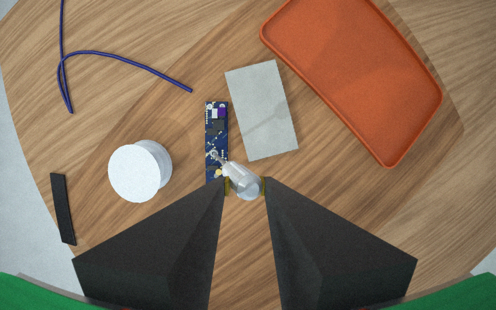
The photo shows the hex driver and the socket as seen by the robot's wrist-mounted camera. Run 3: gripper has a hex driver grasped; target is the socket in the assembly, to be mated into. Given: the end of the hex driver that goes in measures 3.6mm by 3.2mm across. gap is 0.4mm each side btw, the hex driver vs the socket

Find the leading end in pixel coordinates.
(214, 153)
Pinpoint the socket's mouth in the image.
(213, 153)
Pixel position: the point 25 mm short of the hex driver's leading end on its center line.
(218, 157)
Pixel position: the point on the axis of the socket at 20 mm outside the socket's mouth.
(211, 157)
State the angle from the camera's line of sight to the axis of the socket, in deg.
12
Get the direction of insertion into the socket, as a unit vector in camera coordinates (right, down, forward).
[0.00, -0.14, 0.99]
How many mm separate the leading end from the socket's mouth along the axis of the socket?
Can't tell exactly when looking along the axis: roughly 0 to 20 mm. A side view would help.
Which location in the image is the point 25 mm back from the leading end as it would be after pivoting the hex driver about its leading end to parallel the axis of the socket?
(211, 158)
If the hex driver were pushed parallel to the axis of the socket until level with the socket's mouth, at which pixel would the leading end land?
(214, 153)
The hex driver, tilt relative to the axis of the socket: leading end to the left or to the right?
left
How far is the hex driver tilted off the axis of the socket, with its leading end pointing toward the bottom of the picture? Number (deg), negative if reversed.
1
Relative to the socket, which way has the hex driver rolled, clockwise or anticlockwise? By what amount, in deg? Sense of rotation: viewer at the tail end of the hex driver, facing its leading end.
Can't tell exactly from this view: somewhere between 57 degrees clockwise and 10 degrees anticlockwise. I'd look again from closer, or from another side.
